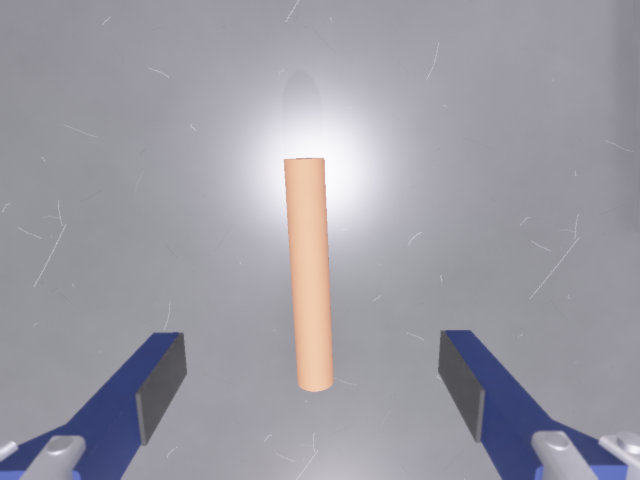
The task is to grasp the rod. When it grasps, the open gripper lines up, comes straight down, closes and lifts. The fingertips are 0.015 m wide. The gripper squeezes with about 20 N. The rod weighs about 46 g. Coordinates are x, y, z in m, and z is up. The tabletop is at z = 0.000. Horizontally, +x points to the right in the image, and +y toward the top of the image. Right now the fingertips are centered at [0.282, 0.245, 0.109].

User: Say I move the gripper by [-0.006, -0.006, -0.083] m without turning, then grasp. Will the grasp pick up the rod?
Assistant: No.
